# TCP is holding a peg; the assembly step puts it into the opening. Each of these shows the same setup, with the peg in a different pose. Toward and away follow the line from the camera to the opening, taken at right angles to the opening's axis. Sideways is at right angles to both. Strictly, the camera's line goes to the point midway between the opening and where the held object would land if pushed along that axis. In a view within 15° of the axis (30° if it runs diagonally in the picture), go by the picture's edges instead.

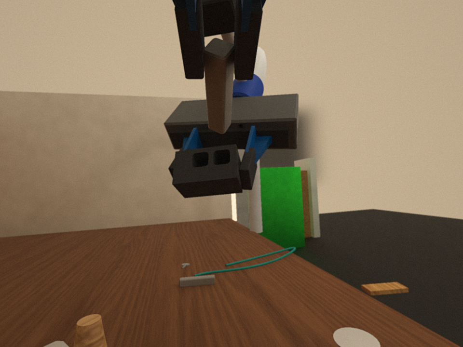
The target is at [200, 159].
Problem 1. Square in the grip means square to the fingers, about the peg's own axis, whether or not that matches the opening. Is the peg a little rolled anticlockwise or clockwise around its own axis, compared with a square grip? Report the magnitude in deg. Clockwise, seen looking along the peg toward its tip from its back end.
28.7° clockwise
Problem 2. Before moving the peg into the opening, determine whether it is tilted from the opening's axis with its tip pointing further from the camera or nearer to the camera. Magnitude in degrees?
5.6° further
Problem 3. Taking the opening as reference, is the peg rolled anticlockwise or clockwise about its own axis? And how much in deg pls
28.7° clockwise
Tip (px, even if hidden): [219, 125]
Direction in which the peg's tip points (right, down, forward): [-0.04, 0.46, 0.89]

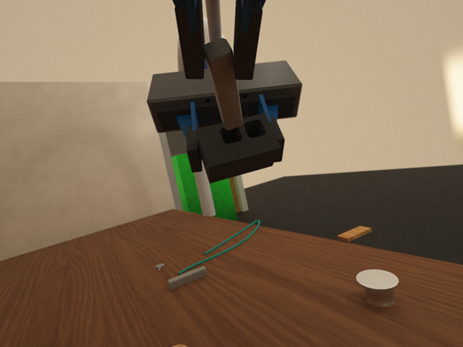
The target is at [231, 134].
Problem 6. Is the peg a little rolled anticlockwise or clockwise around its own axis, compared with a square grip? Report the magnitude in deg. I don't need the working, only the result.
18.6° anticlockwise
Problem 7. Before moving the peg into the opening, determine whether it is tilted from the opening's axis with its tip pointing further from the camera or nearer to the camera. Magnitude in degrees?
1.5° further
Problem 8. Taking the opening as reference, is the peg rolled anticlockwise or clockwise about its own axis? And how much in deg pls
1.7° anticlockwise
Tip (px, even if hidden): [232, 121]
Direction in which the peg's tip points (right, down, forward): [0.13, 0.40, 0.91]

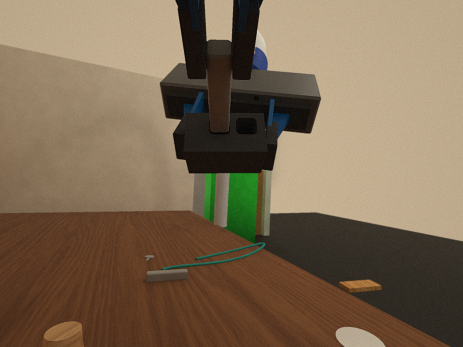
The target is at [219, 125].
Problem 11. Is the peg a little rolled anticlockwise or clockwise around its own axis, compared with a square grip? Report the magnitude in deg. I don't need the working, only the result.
0.0°
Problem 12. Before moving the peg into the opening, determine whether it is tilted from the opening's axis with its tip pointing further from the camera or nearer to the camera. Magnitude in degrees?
0.0°
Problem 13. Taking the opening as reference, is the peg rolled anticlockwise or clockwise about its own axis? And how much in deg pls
0.0°
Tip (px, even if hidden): [219, 125]
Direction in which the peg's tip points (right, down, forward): [-0.04, 0.46, 0.89]

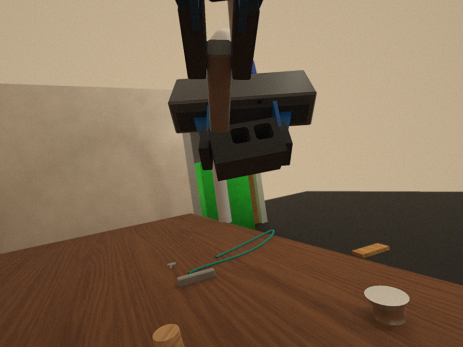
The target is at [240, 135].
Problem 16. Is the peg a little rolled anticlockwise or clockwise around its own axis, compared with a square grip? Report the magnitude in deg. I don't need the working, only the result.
0.0°
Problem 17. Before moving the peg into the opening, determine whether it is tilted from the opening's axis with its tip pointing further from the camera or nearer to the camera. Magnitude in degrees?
1.2° nearer
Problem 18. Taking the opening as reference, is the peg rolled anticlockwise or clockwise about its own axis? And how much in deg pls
11.0° clockwise
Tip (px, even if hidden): [219, 125]
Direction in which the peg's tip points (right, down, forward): [-0.04, 0.46, 0.89]

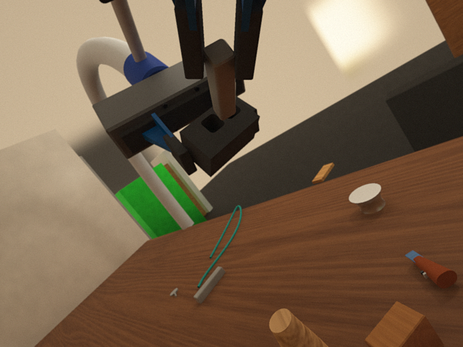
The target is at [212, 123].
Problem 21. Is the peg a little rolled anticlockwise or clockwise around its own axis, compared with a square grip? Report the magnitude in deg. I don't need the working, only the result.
32.1° anticlockwise
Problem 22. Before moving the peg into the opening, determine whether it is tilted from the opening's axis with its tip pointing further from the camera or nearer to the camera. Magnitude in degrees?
12.9° further
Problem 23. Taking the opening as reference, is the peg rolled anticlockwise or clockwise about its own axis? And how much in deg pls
13.8° clockwise
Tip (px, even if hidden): [224, 110]
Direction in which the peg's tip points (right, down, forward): [0.02, 0.22, 0.97]

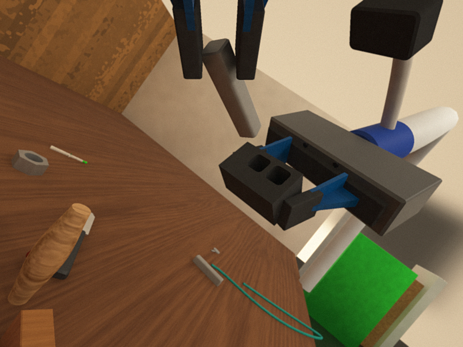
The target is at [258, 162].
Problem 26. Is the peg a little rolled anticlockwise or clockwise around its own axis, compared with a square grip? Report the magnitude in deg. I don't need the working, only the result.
28.3° clockwise
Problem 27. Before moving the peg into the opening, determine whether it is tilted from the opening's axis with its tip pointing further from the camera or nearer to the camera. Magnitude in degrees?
1.2° further
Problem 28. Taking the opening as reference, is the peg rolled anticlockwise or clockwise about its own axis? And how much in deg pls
20.3° anticlockwise
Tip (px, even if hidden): [250, 131]
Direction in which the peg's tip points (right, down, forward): [0.36, 0.57, 0.74]

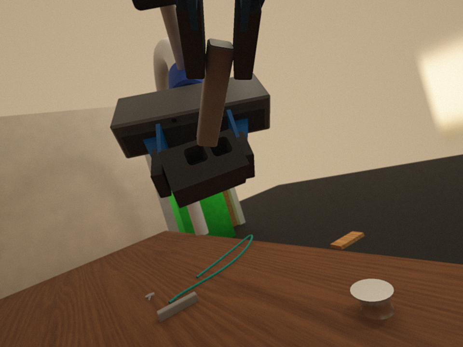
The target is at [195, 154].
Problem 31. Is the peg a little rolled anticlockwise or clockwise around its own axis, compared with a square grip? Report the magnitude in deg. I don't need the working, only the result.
5.8° anticlockwise
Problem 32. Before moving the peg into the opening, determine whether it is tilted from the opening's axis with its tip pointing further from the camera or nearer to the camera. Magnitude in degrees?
17.6° nearer
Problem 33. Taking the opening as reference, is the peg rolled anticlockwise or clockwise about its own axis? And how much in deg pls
18.1° clockwise
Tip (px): [206, 141]
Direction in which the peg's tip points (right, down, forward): [-0.19, 0.72, 0.67]
